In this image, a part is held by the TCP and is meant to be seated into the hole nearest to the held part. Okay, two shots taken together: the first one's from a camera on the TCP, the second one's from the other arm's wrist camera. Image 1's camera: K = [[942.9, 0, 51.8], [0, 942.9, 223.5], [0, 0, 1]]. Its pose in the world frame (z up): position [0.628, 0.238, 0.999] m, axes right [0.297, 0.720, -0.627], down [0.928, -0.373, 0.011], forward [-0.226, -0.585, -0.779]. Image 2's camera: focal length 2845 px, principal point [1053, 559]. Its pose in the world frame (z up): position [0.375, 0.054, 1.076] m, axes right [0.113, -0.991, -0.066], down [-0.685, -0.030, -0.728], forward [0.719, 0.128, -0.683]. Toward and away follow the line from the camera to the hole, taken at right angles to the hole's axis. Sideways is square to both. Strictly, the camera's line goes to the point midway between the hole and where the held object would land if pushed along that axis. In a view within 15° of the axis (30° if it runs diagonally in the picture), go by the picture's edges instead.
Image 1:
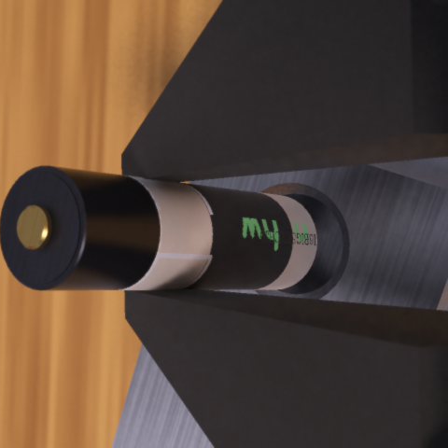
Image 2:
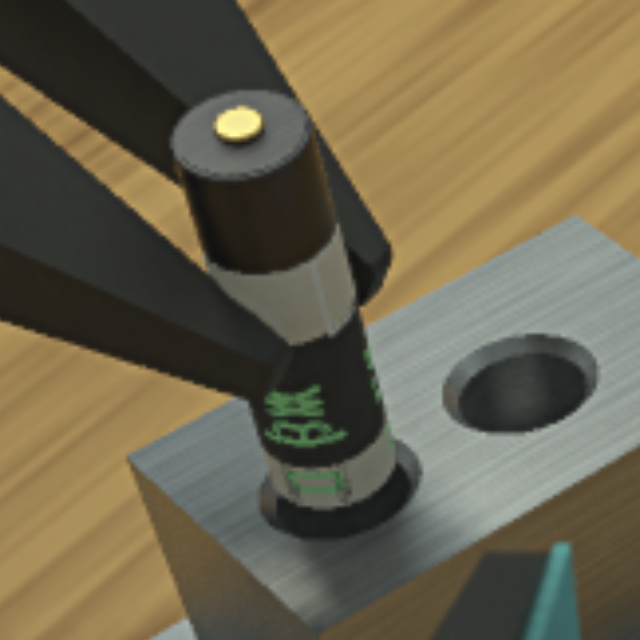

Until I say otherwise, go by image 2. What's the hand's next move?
Tilt the part's back end 7 degrees away from the camera, pivoting on its leading end. Move the part 0.6 mm away from the camera. Then slide it straight in.
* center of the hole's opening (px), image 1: [289, 244]
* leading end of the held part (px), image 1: [275, 242]
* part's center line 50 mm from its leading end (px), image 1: [38, 227]
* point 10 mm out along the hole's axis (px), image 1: [260, 246]
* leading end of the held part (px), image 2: [333, 464]
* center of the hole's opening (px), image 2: [340, 485]
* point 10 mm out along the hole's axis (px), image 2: [319, 420]
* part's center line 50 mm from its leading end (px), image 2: [240, 132]
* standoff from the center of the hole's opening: 3.7 mm
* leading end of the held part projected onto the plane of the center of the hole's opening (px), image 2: [341, 488]
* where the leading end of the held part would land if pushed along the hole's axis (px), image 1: [286, 241]
